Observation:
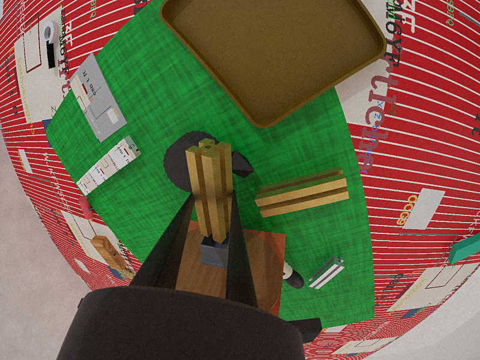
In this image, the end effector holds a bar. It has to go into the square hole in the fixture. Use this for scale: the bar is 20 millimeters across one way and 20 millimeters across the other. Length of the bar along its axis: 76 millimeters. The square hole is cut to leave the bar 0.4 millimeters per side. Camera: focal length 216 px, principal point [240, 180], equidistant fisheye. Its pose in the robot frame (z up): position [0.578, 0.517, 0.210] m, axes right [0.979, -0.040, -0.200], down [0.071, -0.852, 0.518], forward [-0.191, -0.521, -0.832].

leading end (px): [217, 230]
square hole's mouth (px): [216, 237]
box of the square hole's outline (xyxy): [201, 227, 231, 248]
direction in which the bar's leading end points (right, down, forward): [0.01, 0.81, 0.58]
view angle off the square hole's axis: 43.1°
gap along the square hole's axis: 7.4 mm
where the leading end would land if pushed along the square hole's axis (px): [218, 236]
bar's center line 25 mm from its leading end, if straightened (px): [215, 207]
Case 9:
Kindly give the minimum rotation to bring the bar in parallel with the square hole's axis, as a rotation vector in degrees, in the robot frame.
[-4, 0, 0]
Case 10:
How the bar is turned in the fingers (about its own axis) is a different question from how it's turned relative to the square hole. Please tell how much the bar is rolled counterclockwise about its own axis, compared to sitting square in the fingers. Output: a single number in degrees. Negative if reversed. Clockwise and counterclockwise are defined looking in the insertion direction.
-30.3
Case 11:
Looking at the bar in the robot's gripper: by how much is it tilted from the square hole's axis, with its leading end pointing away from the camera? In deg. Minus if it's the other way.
3.3
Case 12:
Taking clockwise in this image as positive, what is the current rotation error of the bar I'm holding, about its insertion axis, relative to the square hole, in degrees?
+18.9°
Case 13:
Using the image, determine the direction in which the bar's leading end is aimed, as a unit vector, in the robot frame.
[-0.04, -1.00, -0.06]
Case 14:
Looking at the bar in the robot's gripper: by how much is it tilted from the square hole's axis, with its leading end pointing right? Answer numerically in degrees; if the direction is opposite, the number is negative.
1.4
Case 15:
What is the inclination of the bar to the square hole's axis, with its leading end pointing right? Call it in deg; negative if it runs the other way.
1.4
